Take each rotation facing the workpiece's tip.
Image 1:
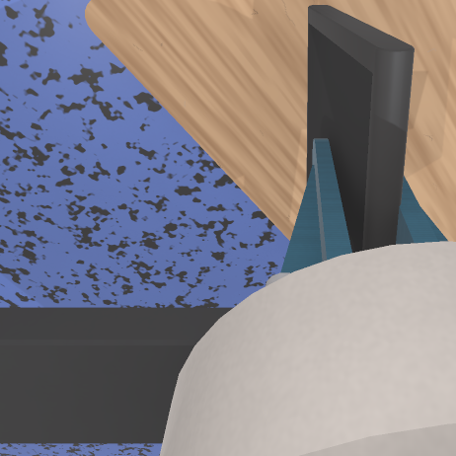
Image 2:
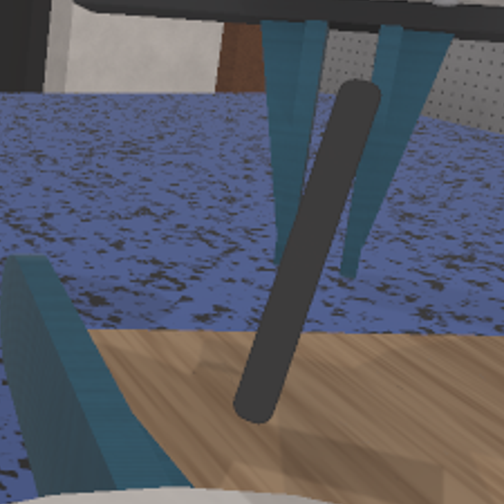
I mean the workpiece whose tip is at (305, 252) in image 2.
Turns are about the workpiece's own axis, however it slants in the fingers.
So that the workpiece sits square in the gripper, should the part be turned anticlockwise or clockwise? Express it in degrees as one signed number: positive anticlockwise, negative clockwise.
+8
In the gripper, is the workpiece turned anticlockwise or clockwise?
clockwise
